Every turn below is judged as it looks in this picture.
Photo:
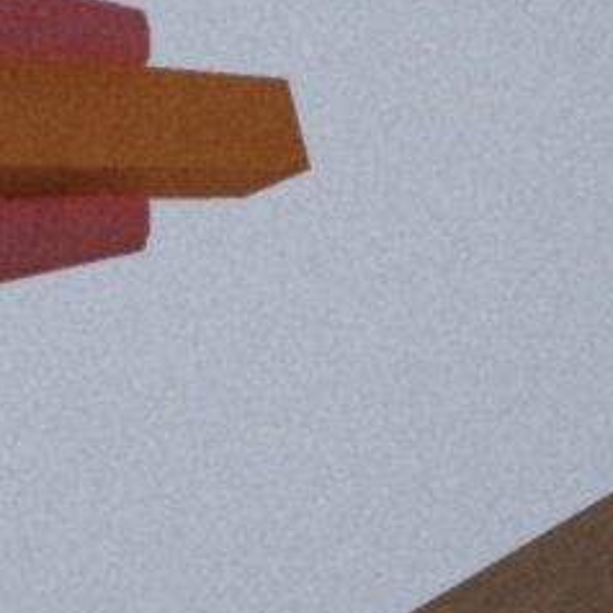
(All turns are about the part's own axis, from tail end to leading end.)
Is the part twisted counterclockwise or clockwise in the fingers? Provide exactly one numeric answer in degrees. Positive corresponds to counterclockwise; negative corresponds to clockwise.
20
